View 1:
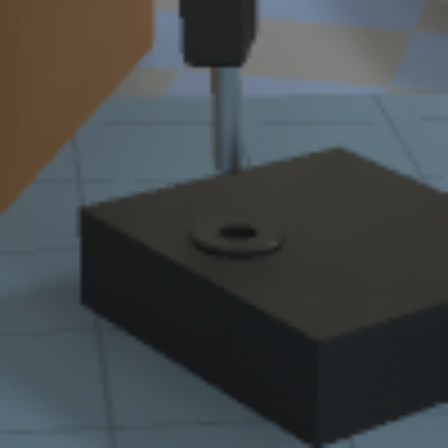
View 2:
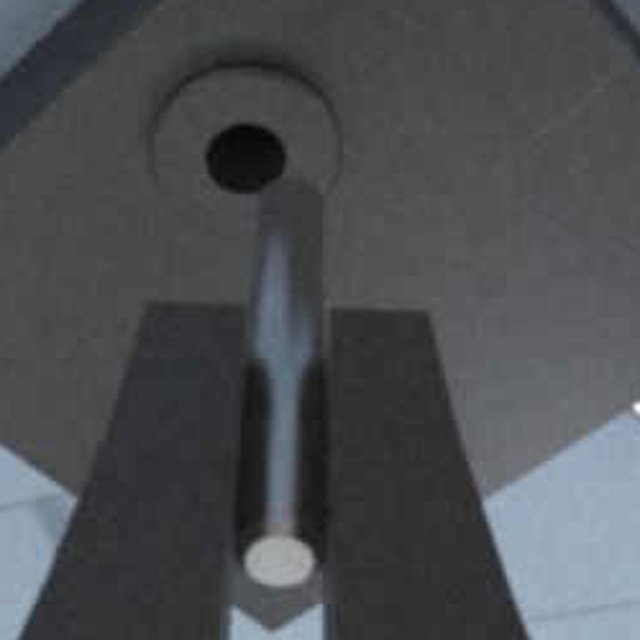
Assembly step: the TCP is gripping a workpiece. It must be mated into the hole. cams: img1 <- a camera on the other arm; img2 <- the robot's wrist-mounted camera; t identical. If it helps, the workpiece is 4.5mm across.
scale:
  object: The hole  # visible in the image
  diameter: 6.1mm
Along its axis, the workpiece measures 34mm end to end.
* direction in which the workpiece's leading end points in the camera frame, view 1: [-0.02, 0.89, 0.46]
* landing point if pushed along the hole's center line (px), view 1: x=227, y=224
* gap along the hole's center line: 9.1 mm
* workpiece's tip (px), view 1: x=228, y=170
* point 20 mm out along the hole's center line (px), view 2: x=249, y=320
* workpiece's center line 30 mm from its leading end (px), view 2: x=281, y=502
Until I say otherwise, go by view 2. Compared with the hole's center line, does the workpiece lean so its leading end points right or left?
right
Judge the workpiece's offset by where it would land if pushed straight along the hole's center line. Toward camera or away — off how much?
1.7 mm toward the camera.
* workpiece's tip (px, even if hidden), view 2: x=290, y=202
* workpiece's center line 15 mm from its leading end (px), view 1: x=226, y=79
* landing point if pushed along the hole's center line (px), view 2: x=286, y=137
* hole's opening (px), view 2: x=245, y=159
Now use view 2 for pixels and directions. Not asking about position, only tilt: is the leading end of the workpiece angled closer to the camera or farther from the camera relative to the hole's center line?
farther
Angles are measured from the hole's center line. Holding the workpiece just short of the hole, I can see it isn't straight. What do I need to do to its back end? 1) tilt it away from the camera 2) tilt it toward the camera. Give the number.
1
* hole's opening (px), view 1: x=237, y=232
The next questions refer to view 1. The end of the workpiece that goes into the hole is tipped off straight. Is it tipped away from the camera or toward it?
away
